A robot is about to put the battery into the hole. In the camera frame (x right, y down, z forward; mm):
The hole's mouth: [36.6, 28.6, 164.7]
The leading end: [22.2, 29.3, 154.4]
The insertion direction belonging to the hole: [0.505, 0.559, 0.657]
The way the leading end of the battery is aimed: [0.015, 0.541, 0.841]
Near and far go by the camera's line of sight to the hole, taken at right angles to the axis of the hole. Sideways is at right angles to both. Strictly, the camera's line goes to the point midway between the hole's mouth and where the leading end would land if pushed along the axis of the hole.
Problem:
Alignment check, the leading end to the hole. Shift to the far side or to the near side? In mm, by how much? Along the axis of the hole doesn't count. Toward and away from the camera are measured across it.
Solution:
Far side, 2.0 mm
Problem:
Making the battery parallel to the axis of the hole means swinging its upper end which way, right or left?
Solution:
Left
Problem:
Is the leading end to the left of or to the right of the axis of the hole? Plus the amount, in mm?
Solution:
Left, 11.1 mm
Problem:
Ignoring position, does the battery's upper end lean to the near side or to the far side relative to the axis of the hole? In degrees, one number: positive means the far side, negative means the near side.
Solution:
-22.3
